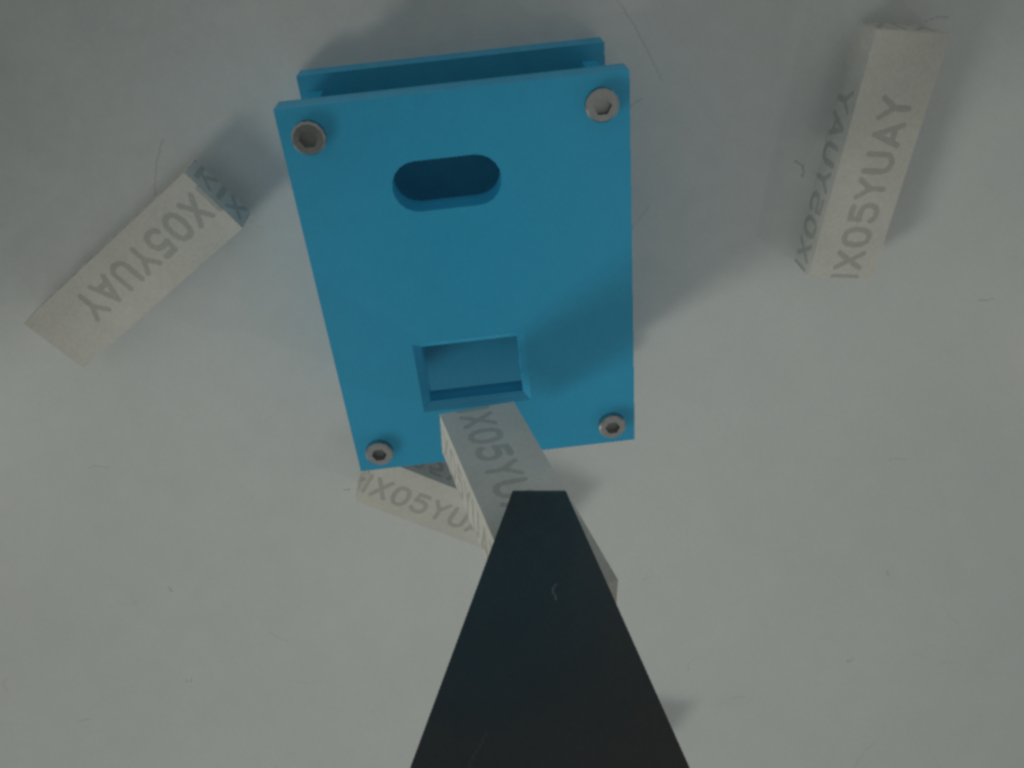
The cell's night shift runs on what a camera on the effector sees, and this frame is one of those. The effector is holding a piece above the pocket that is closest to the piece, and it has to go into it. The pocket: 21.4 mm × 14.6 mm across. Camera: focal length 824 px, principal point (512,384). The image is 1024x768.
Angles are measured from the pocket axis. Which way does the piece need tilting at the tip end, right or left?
Right

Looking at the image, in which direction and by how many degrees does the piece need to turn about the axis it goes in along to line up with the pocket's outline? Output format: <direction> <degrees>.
counterclockwise 5

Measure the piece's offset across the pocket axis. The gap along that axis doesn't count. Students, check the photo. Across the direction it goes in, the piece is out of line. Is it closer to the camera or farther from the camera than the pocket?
Farther
